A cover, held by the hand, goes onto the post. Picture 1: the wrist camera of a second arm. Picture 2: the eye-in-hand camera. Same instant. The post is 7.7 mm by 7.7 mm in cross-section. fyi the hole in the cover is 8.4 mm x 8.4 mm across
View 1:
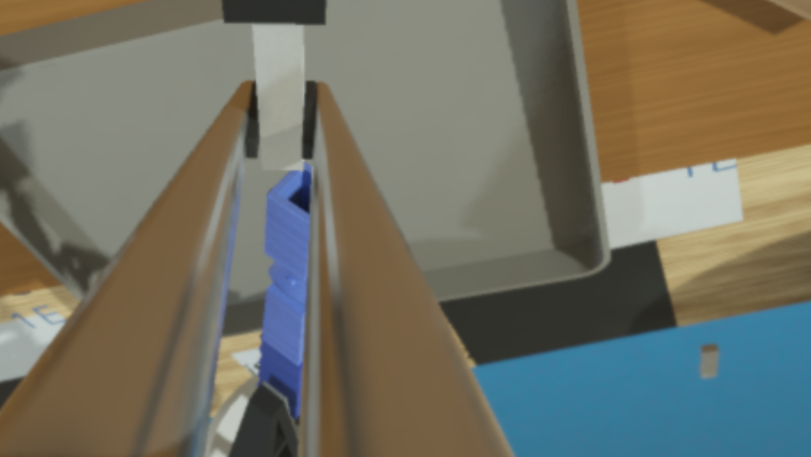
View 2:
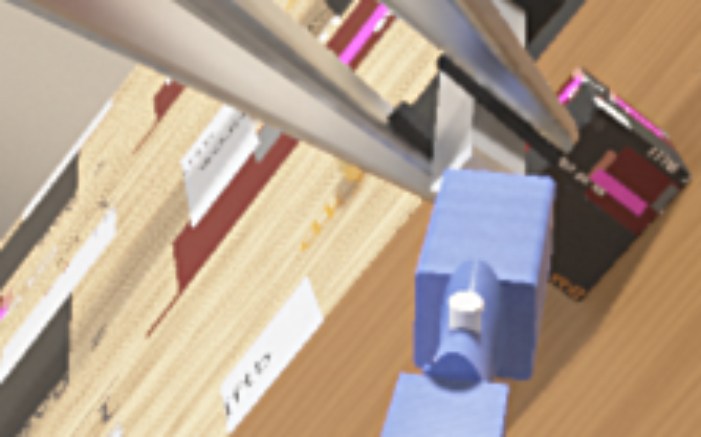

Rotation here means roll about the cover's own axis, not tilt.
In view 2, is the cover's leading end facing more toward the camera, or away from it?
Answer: away
